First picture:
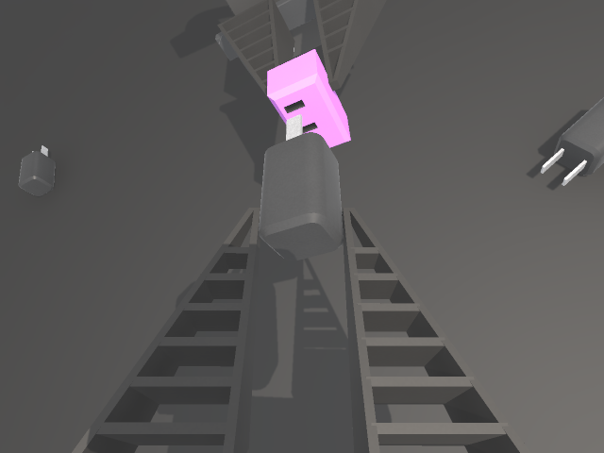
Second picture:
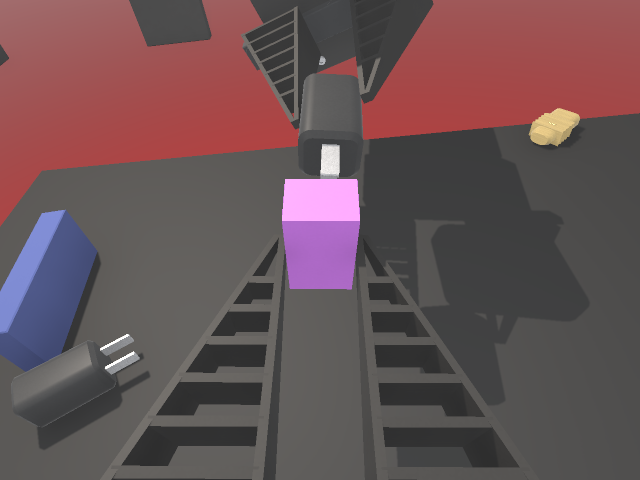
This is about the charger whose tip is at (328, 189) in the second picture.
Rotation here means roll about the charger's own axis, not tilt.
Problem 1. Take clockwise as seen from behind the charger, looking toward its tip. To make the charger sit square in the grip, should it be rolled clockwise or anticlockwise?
clockwise
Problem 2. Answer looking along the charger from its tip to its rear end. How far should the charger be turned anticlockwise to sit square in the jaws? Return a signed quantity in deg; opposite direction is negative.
27
